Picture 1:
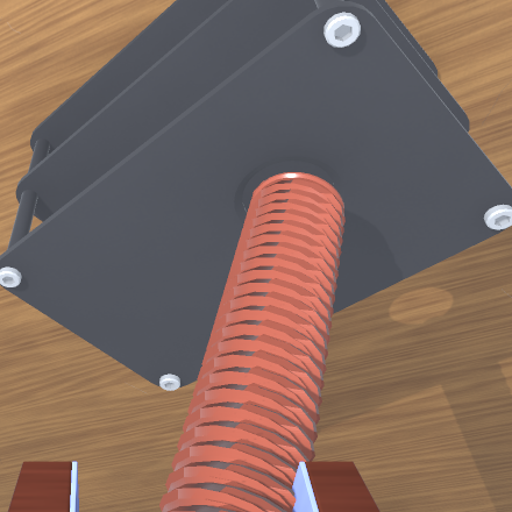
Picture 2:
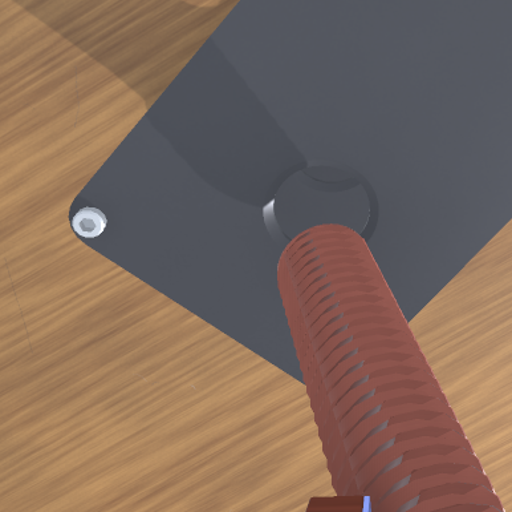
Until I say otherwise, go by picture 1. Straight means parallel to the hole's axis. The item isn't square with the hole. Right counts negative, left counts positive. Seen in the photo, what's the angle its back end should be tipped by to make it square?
-15°
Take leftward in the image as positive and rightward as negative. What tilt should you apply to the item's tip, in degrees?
15°
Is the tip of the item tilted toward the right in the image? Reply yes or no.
yes
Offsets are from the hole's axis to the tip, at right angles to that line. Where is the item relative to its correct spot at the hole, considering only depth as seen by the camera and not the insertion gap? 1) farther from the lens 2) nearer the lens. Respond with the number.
2
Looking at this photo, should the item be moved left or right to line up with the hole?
It should be moved left.
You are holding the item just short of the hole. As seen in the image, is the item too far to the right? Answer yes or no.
Yes
